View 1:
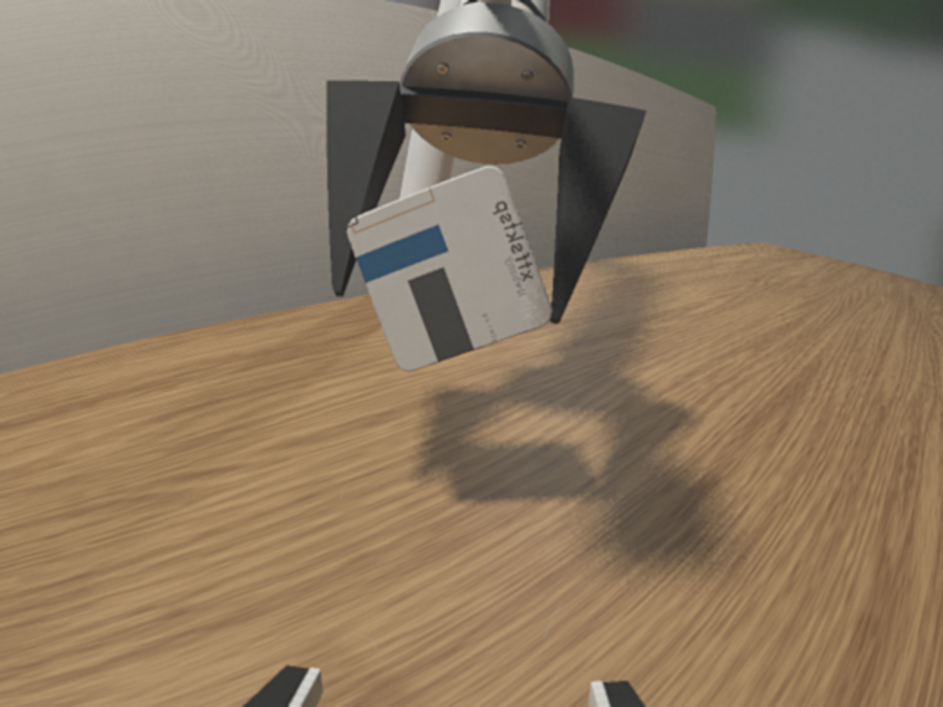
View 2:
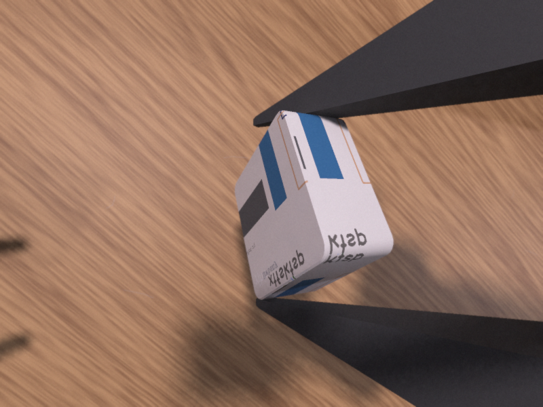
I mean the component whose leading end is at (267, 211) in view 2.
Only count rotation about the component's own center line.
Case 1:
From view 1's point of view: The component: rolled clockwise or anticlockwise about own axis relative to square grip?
anticlockwise
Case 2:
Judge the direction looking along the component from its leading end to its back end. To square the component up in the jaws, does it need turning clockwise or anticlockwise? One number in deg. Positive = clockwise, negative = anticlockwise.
27
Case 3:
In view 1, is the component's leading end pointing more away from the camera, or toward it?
toward
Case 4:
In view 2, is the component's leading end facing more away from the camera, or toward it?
toward
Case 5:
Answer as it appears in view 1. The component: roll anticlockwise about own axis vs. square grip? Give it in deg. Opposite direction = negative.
27
